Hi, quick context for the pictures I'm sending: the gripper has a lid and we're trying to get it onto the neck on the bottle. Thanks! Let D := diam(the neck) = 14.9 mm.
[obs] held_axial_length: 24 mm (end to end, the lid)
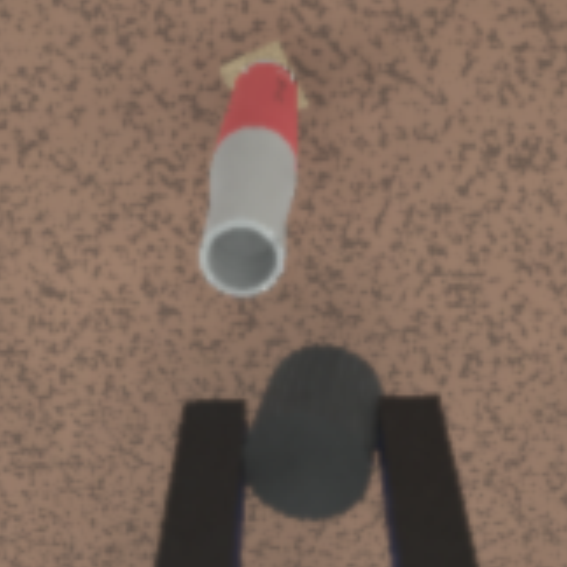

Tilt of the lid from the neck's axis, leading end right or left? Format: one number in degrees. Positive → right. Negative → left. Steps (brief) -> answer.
Leading end at (325, 395)
20 mm back along its center line: (308, 455)
If it were straight, that would be at (329, 464)
The difference has a component of 20.5 px left
At about 6.12 px/mm, that's 20.5 / 6.12 = 3.3 mm
Its rear end leans asin(3.3 / 20) = 9° that way, so its leading end points right
Final answer: 9
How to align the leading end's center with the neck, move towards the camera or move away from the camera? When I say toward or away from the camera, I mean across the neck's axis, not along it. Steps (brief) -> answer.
Leading end at (325, 395), neck at (241, 259)
Gap along the axis ≈ 5.6 mm
Pushed straight on, it lands at (324, 378)
Its miss has a component of 117.3 px away from the camera
Scale that way ≈ 4.83 px/mm
Offset = 117.3 / 4.83 = 24.3 mm
Final answer: towards
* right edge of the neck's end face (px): (284, 260)
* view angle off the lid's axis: 31°
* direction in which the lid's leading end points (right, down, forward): [0.15, -0.42, 0.90]
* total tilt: 10°
